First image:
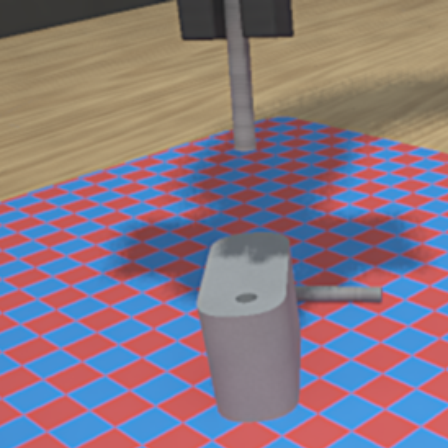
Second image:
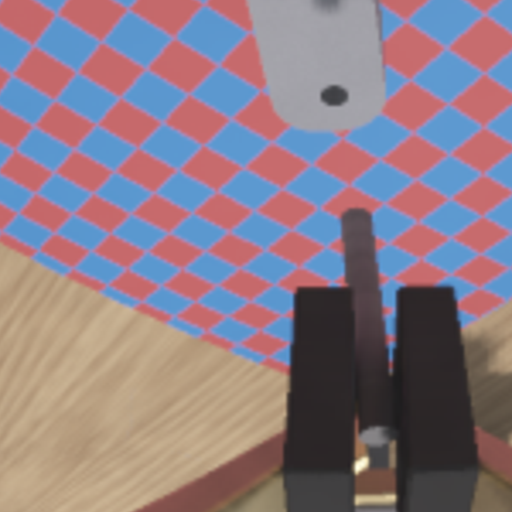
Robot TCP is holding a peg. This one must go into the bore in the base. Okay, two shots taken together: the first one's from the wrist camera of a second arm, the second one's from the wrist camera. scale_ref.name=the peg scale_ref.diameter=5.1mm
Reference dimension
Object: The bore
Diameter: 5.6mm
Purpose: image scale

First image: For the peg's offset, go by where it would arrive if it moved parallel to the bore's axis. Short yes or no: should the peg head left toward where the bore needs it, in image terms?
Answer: Yes
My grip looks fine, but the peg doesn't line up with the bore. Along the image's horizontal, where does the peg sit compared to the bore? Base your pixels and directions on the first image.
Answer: To the right of it.
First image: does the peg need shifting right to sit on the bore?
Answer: no
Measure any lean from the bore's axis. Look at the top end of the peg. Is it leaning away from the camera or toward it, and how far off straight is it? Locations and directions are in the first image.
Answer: Away from the camera, 3 degrees
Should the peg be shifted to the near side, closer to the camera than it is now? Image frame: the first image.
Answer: Yes
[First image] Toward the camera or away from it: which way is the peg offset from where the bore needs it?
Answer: Away
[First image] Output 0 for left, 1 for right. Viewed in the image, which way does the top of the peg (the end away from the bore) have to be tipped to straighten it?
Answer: 0
